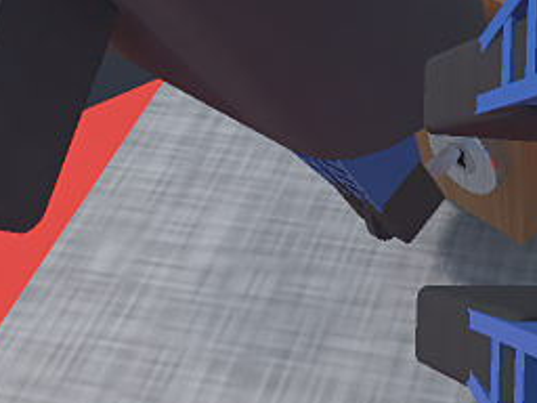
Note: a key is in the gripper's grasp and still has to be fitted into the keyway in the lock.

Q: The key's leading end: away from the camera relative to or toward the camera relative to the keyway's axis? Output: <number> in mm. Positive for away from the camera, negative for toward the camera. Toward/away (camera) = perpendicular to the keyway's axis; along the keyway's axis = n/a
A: -3

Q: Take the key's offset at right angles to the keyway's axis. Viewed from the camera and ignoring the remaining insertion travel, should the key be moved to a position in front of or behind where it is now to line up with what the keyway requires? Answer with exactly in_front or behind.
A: behind

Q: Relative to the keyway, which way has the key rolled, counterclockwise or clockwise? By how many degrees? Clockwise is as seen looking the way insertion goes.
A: Can't tell exactly from this view: probably between 24° clockwise and 22° counterclockwise. A closer look or another angle would help.

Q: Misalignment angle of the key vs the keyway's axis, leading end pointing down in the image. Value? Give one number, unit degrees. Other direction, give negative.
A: 0

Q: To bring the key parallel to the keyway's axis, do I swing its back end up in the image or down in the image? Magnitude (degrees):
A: 0°
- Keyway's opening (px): x=461, y=157
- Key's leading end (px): x=457, y=150
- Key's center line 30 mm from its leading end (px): x=390, y=206
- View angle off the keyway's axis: 60°
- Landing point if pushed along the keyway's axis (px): x=460, y=148
